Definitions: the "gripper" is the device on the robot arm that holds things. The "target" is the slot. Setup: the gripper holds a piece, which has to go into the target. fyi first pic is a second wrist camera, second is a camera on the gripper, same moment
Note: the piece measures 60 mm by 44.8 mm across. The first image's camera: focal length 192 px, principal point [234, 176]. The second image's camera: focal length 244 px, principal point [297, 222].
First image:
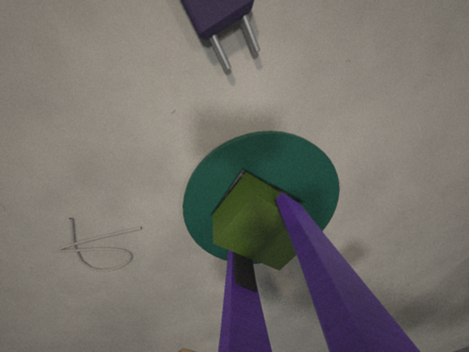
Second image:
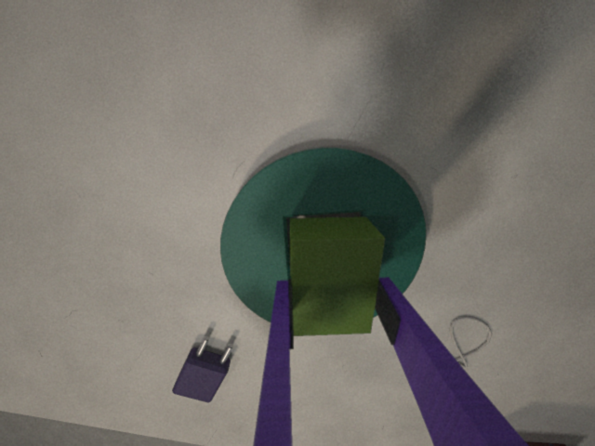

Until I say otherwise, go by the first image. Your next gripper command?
Roll the piece 3° counterclockwise, as seen from its back end. Then slide it straight in.
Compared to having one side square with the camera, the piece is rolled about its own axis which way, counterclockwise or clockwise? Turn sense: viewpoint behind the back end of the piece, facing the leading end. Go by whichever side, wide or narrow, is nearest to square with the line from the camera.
Counterclockwise
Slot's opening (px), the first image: [258, 209]
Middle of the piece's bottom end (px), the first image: [259, 210]
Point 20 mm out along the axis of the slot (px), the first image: [264, 226]
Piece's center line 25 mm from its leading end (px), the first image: [266, 232]
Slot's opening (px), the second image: [325, 260]
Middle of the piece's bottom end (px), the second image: [326, 261]
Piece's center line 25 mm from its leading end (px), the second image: [333, 286]
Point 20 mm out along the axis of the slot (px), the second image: [331, 279]
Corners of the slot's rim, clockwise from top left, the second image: [286, 218], [363, 213], [359, 297], [292, 302]
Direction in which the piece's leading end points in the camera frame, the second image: [-0.05, -0.37, 0.93]
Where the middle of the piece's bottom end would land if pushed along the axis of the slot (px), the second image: [325, 260]
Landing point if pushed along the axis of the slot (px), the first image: [258, 209]
